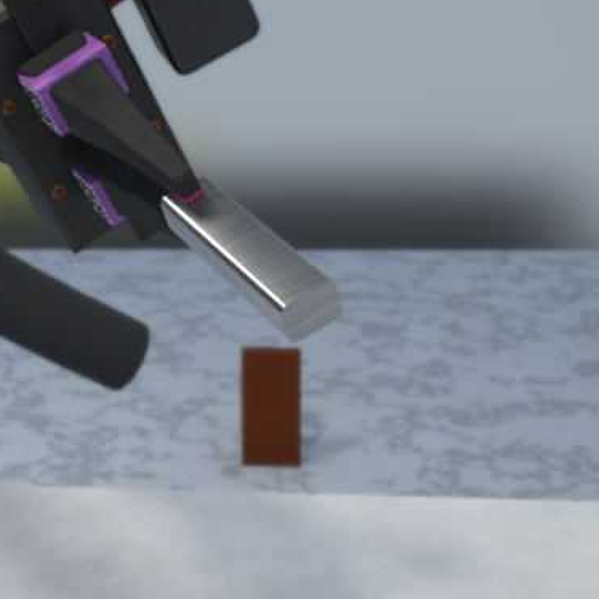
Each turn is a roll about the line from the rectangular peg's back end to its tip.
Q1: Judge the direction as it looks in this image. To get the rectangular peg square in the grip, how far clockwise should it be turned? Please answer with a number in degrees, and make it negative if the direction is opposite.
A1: -7
